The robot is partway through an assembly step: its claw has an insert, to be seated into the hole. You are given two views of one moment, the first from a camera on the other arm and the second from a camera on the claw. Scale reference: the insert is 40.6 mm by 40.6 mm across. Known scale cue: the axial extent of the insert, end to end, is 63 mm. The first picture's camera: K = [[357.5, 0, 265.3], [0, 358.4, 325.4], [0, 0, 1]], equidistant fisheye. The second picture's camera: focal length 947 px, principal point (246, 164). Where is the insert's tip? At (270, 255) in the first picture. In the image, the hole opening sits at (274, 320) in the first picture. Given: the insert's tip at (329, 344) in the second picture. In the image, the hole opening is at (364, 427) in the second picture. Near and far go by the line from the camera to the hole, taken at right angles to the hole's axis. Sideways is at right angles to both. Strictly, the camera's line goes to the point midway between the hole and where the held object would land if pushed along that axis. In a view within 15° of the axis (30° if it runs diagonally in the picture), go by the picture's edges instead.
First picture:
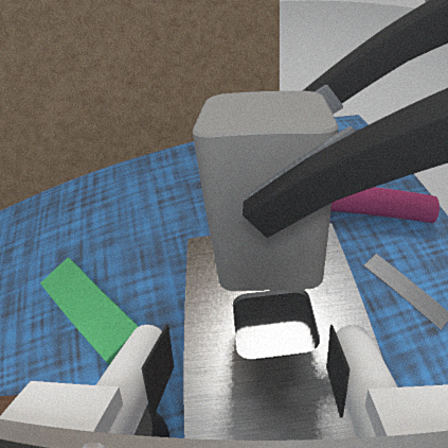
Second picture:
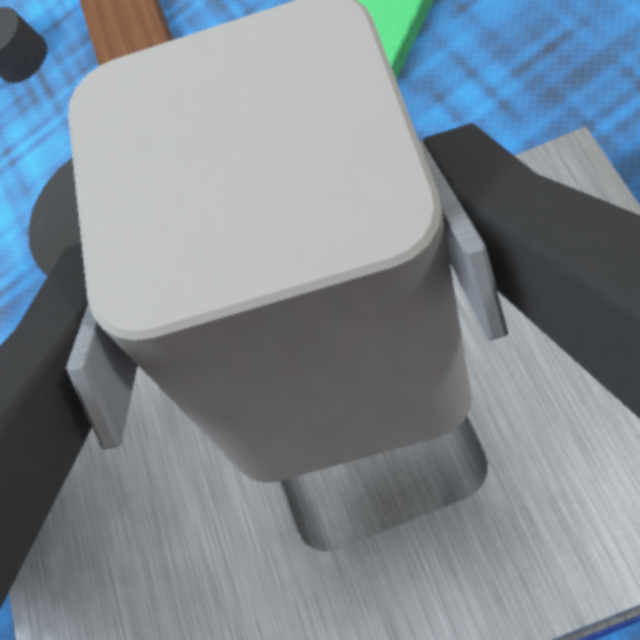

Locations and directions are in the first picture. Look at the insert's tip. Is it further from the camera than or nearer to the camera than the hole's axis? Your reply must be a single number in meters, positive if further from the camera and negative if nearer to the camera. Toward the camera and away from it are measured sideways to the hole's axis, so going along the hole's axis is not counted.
+0.0006
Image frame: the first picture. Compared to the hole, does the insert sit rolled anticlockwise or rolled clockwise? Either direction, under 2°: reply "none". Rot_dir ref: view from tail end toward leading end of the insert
Clockwise
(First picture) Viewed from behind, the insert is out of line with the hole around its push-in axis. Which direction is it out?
Clockwise
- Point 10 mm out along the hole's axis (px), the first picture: (274, 307)
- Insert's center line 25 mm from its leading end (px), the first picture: (268, 205)
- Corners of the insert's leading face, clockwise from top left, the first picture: (226, 228), (313, 225), (323, 289), (219, 291)
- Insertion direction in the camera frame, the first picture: [0.04, 0.60, 0.80]
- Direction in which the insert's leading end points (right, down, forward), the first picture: [0.04, 0.60, 0.80]
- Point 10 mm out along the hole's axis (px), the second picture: (357, 412)
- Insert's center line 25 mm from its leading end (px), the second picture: (299, 283)
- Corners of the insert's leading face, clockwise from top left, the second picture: (202, 278), (406, 217), (477, 423), (242, 488)
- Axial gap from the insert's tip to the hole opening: 0.0435 m
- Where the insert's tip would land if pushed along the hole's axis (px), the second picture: (365, 421)
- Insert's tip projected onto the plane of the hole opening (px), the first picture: (272, 319)
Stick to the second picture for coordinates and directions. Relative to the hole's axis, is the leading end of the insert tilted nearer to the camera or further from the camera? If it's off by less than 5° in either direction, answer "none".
none
